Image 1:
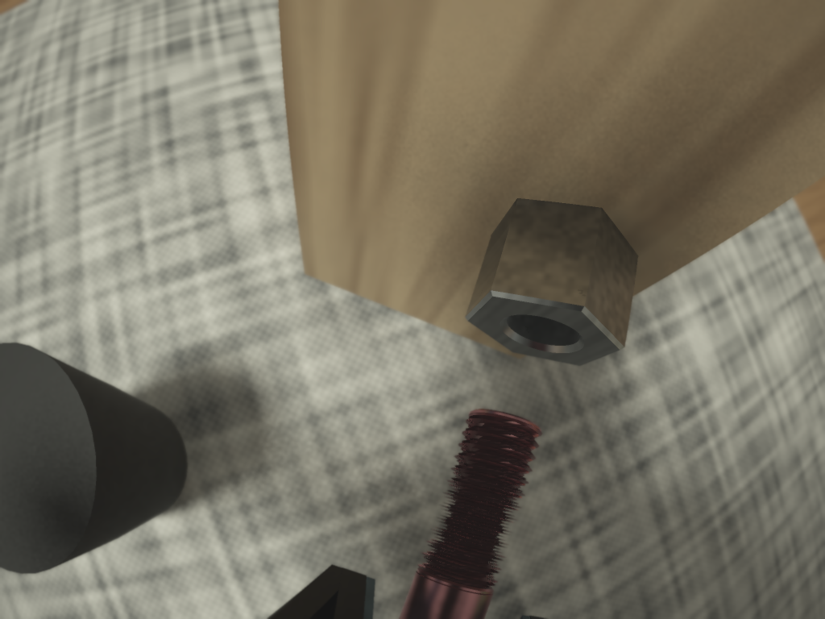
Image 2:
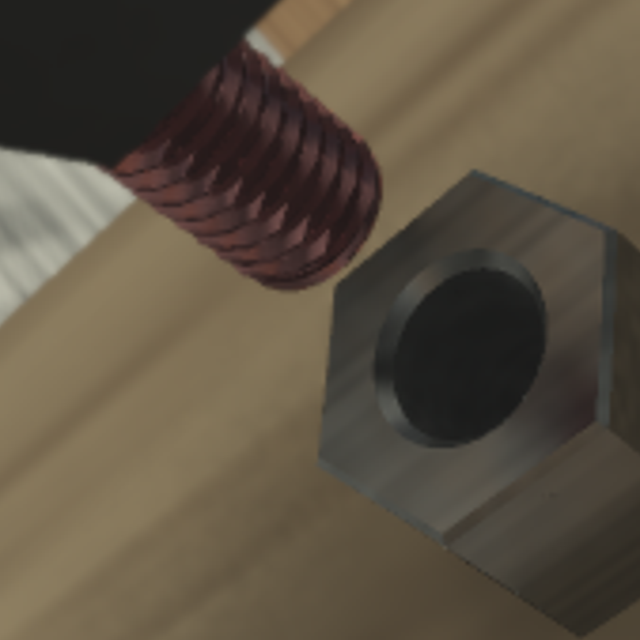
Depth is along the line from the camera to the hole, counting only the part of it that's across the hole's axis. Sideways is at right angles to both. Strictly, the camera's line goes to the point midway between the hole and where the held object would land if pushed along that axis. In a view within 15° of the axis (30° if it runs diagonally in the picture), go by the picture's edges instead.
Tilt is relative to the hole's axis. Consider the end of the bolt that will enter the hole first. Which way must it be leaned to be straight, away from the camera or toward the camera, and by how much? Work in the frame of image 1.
Toward the camera, 3°

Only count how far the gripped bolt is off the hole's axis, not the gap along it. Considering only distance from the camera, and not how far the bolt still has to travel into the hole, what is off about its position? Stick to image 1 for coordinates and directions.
It is too close to the camera

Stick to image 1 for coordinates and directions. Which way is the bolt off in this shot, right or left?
It's off to the left.

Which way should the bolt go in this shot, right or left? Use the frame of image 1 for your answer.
It should go right.
